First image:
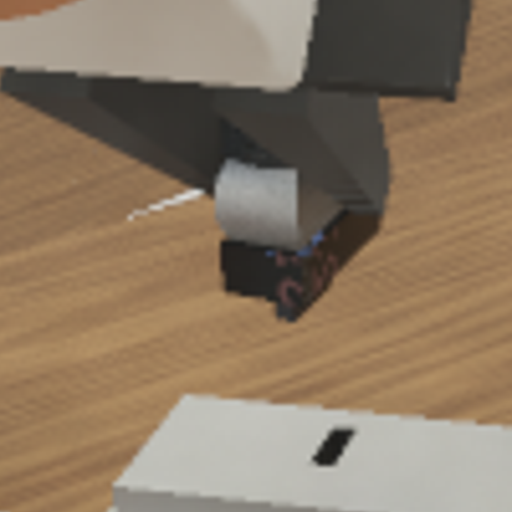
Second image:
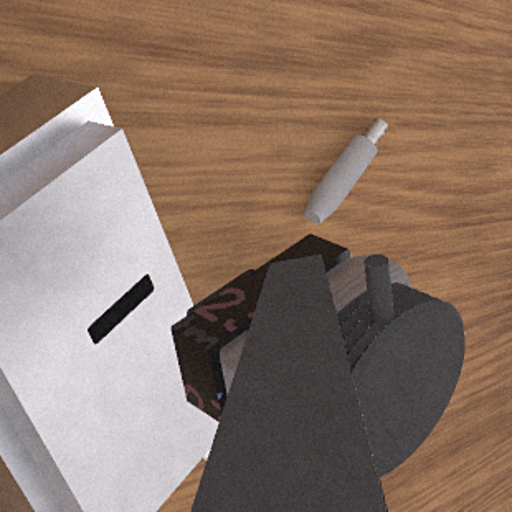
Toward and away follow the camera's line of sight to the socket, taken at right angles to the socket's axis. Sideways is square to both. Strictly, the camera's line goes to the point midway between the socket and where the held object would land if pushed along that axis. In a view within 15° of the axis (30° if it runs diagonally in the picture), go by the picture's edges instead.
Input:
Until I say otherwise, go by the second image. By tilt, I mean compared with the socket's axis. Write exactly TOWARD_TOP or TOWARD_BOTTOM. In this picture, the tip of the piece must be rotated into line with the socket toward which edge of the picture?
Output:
TOWARD_BOTTOM
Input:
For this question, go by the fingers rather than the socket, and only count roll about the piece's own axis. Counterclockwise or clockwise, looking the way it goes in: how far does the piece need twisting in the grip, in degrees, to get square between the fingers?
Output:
counterclockwise, 7 degrees
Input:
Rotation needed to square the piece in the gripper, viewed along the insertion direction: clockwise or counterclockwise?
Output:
Counterclockwise
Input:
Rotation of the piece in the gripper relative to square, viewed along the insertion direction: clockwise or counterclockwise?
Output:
Clockwise
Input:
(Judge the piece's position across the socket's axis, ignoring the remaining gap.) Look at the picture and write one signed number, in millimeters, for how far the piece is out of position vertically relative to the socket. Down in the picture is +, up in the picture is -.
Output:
-8.7 mm
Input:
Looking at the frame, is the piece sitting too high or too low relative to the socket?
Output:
Too high
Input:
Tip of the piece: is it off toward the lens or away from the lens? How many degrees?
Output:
Away from the lens, 2°
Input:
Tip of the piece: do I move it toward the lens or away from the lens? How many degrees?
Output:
Toward the lens, 2°
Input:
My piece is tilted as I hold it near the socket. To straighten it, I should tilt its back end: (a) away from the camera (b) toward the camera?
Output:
a
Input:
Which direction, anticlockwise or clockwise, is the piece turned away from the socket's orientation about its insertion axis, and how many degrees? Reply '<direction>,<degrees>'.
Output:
clockwise,9
